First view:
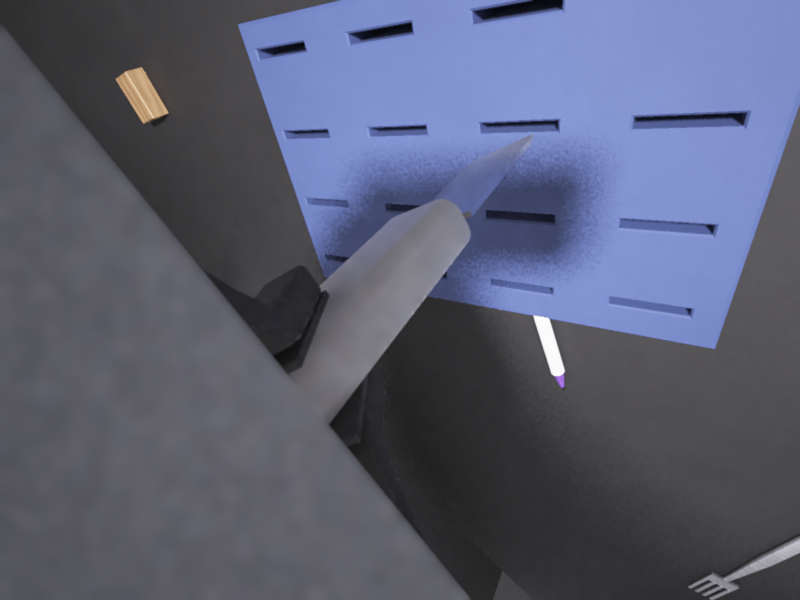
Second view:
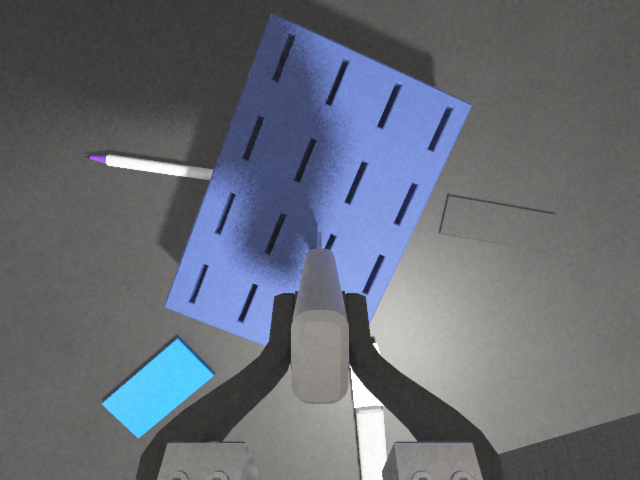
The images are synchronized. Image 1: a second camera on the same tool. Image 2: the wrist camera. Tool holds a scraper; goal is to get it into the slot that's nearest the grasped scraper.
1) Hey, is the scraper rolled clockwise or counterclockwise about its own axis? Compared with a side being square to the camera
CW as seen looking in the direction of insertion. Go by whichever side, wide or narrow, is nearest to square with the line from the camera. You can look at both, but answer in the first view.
Clockwise
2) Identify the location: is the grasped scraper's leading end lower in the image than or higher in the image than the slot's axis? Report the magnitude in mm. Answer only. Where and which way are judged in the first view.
5.1 mm lower
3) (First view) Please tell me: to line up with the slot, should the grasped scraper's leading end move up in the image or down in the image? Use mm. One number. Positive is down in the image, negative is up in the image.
-5.1
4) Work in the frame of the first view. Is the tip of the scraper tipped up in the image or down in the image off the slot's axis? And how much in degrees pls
1° up
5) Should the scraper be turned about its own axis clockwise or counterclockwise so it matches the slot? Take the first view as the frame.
Clockwise
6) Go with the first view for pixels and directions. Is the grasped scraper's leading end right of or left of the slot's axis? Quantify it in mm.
1.6 mm left
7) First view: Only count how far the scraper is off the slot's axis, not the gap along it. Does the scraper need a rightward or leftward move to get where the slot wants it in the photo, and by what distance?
Rightward, 1.6 mm
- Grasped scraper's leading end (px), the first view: (504, 147)
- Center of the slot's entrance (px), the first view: (516, 127)
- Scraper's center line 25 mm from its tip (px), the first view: (476, 177)
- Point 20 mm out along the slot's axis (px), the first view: (497, 148)
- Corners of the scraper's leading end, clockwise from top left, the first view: (477, 158), (532, 133), (532, 135), (478, 160)
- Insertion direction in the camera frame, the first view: [0.49, -0.58, 0.65]
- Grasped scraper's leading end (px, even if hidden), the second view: (319, 250)
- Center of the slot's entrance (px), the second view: (325, 254)
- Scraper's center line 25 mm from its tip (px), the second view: (319, 258)
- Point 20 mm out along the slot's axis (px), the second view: (325, 261)
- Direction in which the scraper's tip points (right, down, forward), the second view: [0.00, -0.16, 0.99]
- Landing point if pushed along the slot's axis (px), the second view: (319, 248)
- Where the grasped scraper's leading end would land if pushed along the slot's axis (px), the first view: (509, 141)
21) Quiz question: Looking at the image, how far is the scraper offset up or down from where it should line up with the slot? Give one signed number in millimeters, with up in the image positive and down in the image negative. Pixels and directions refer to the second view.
+4.2 mm
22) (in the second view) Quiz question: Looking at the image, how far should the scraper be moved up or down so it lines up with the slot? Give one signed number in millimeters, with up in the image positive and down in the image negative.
-4.2 mm
